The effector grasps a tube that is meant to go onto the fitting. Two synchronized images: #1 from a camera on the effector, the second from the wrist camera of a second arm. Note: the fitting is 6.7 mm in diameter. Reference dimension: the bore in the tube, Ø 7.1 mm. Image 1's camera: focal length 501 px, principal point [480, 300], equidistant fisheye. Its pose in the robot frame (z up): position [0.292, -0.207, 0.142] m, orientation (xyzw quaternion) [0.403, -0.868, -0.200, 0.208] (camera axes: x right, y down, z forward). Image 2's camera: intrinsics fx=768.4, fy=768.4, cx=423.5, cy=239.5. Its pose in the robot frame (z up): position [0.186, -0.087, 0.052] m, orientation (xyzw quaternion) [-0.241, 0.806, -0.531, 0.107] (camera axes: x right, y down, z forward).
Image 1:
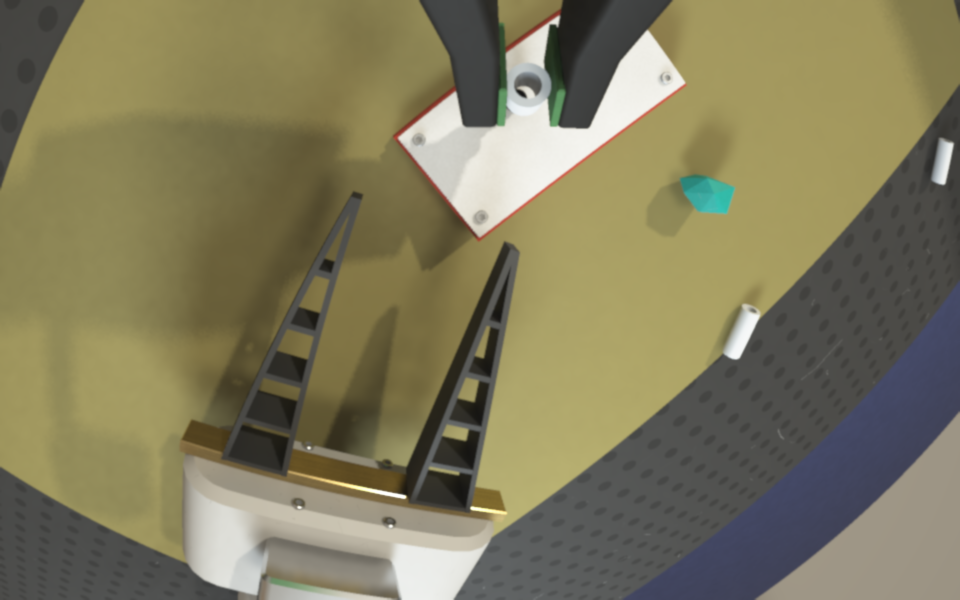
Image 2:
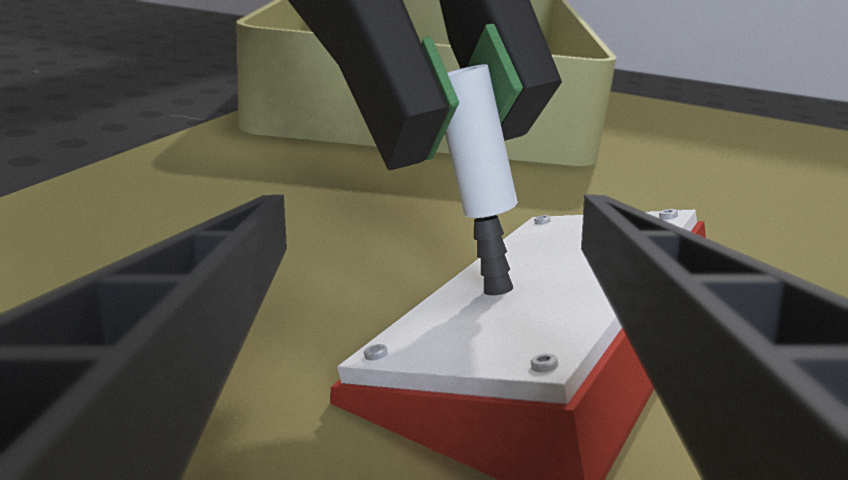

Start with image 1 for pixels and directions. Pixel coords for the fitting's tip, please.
[518, 97]
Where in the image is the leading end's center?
[523, 97]
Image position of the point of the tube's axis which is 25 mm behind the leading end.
[527, 87]
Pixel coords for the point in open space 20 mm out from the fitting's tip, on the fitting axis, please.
[523, 89]
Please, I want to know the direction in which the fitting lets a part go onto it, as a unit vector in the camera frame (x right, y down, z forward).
[0.00, -0.29, 0.96]
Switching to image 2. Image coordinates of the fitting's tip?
[485, 218]
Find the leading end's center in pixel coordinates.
[490, 209]
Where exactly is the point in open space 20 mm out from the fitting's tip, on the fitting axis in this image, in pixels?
[469, 126]
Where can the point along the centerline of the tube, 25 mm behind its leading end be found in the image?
[464, 94]
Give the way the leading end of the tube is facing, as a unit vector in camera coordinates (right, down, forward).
[0.24, 0.93, 0.27]
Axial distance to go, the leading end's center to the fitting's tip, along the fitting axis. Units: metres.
0.002 m
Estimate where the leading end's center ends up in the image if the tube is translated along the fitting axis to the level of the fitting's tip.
[492, 216]
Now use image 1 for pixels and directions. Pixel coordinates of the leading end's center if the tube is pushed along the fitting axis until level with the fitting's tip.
[522, 97]
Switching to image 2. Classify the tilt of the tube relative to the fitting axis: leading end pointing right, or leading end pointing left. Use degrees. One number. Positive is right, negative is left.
3
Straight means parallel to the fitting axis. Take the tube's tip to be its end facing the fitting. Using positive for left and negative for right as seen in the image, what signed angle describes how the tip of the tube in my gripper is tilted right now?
-3°
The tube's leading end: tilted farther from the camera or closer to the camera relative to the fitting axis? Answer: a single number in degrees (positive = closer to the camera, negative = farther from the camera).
-1
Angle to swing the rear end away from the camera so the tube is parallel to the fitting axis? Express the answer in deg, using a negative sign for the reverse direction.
1
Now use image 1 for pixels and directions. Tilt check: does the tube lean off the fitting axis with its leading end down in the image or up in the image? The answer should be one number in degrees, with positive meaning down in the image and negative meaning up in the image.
0
